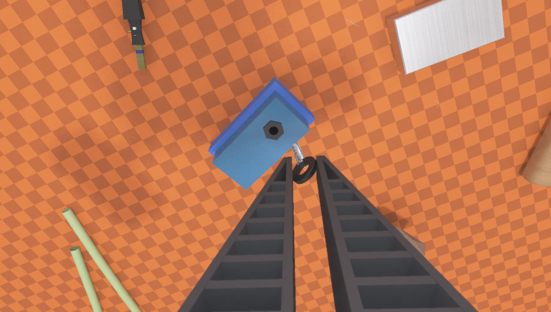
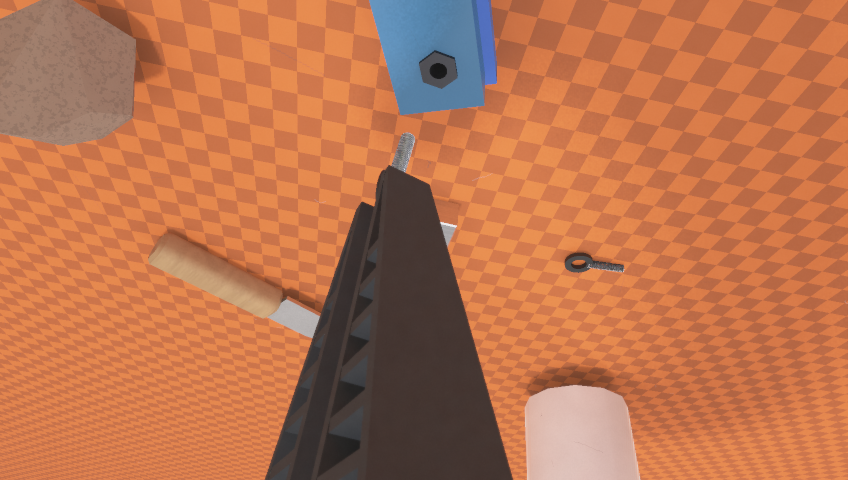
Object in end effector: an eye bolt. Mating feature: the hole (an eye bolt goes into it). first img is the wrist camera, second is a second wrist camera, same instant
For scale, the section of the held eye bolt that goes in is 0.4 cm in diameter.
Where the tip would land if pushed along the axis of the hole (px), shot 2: (415, 94)
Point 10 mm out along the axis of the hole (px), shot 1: (273, 137)

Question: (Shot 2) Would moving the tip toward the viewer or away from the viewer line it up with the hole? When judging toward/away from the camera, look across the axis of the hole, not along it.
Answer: Toward

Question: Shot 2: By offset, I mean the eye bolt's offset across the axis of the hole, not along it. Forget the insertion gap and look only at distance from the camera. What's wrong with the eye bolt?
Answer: Too far from the camera.
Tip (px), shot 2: (408, 137)
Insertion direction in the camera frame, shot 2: [0.08, -0.76, 0.64]
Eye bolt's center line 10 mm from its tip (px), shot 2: (399, 163)
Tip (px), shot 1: (295, 146)
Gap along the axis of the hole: 19.7 mm
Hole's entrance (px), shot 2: (438, 71)
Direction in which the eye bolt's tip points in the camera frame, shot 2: [0.18, -0.78, 0.60]
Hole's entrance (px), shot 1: (273, 130)
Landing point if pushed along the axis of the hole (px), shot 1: (292, 131)

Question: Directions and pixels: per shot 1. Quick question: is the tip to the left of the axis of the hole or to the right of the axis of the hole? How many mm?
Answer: Right, 10.0 mm

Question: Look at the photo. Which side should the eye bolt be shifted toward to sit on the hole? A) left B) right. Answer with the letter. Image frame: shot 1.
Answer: A
